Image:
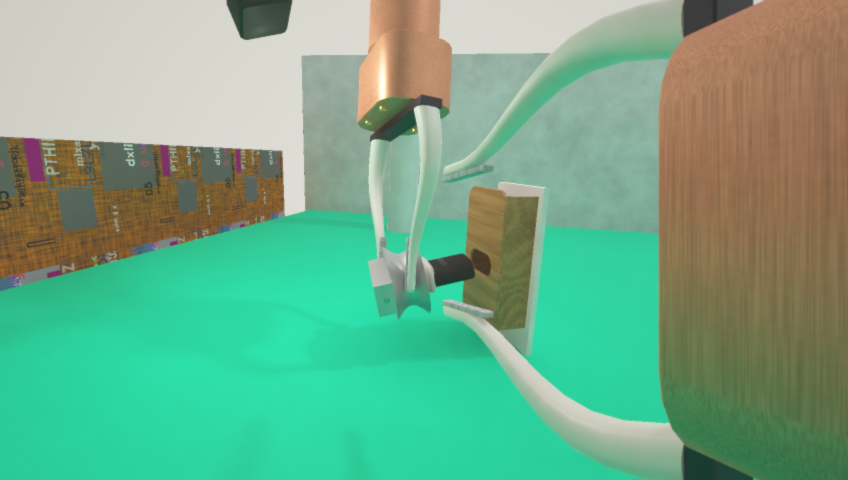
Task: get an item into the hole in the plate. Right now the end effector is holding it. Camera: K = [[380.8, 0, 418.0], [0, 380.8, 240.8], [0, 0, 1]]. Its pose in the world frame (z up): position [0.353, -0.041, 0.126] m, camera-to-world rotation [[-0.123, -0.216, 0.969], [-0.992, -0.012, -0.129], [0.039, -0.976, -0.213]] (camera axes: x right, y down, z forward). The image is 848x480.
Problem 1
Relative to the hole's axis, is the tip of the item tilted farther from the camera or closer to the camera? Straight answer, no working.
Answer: closer
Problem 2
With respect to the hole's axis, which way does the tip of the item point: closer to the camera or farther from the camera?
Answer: closer
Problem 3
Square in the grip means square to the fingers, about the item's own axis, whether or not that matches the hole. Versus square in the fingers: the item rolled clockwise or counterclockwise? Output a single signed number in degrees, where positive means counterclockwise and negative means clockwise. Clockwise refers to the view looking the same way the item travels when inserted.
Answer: -9
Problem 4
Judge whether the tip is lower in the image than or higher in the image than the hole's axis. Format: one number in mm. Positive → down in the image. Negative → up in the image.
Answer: 2
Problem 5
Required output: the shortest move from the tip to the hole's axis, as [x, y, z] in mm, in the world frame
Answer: [1.1, 0.2, 1.3]
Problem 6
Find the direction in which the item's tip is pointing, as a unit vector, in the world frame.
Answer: [0.06, -0.98, 0.21]
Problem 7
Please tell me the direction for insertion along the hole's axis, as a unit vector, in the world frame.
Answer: [0.19, -0.98, 0.00]
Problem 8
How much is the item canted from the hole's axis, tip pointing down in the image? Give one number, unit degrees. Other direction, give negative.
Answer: -9
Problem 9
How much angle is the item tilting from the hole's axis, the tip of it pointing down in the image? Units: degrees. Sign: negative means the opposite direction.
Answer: -9
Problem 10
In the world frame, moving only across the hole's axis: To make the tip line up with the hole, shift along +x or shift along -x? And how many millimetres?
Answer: +x, 1 mm
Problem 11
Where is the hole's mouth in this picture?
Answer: (479, 262)
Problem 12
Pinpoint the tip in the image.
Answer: (468, 265)
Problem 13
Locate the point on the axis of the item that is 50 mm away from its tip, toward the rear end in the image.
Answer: (400, 280)
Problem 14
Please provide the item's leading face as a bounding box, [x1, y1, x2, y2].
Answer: [462, 253, 474, 277]
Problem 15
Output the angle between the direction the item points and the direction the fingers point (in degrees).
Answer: 104 deg
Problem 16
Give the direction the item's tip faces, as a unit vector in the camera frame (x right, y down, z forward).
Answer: [0.97, -0.21, 0.13]
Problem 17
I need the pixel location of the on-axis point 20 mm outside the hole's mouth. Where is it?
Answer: (454, 263)
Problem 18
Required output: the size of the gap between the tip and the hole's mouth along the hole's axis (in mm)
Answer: 10 mm
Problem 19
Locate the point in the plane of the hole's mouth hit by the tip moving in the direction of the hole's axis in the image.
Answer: (480, 264)
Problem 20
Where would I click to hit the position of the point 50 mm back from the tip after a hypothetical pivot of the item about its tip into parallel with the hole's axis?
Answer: (401, 268)
